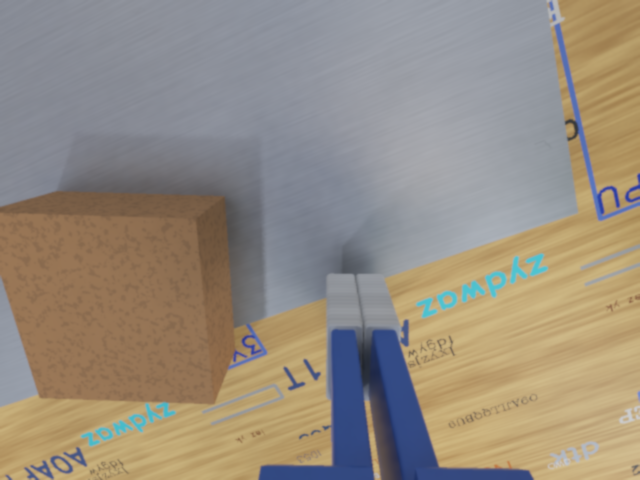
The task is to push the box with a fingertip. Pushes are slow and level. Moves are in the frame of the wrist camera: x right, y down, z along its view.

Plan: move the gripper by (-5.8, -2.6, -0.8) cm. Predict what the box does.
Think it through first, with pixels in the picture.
The push goes from (354, 306) to (186, 234).
In the picture, it goes mostly left.
The center of mass is at (133, 295). Projected to the push's height, it's at (139, 289).
The push's line passes above the center of mass.
Pushing left, above the center of mass, turns it counterclockwise.
Answer: It slides, and turns counterclockwise by about 20° (seen from above).
